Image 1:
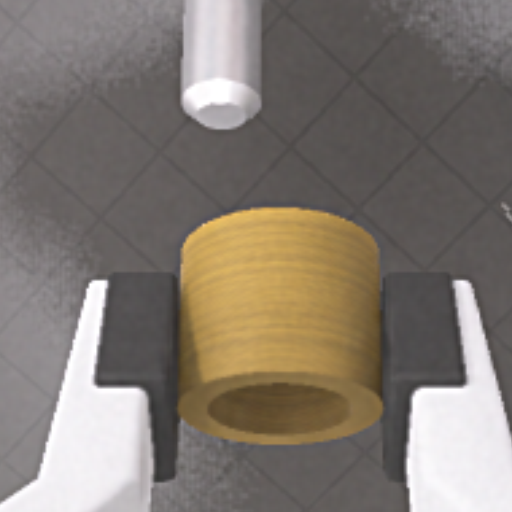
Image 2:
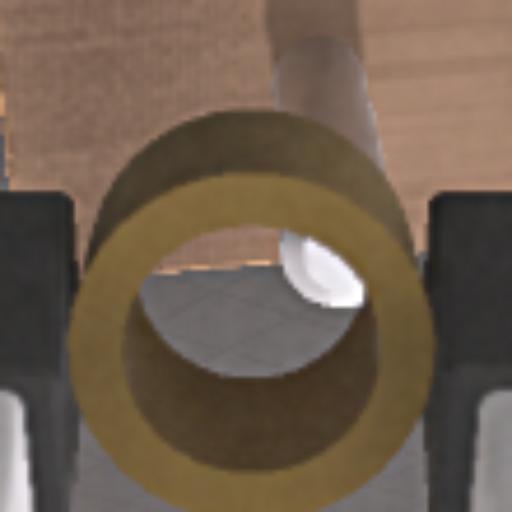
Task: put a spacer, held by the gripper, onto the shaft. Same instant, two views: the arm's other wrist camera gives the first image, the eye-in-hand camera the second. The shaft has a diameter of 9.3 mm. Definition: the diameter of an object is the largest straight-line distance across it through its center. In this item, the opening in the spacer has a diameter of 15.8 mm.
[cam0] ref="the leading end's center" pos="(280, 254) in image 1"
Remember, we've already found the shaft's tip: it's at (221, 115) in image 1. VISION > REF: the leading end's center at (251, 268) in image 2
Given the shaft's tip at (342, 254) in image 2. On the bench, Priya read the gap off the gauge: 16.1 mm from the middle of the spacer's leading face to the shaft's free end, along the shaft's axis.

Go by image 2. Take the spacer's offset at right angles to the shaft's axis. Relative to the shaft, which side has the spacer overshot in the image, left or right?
Left

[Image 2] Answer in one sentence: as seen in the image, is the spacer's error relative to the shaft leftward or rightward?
Its error is leftward.

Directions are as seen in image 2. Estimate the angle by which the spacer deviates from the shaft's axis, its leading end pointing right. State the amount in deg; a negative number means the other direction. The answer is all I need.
0

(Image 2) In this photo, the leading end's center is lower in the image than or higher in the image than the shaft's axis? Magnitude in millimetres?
3.4 mm higher

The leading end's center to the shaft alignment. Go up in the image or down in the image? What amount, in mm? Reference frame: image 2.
3.4 mm down

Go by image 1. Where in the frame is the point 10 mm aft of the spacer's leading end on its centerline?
(280, 334)

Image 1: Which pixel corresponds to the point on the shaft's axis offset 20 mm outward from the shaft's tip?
(218, 271)

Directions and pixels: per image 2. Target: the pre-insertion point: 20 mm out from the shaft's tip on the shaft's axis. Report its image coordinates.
(352, 333)

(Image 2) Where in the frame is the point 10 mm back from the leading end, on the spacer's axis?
(251, 310)

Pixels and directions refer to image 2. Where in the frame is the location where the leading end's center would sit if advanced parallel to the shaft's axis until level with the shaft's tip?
(251, 209)

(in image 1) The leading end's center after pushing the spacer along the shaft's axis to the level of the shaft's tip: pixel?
(280, 131)

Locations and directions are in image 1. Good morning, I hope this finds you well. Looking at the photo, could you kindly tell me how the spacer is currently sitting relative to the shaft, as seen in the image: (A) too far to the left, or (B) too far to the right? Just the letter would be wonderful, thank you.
B

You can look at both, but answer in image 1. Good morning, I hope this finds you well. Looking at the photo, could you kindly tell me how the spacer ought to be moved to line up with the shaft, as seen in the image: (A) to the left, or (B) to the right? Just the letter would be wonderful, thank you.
A

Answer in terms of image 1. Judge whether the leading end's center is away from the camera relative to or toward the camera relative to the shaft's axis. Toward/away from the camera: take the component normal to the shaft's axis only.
away

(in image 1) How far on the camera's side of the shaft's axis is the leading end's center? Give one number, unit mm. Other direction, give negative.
-3.3
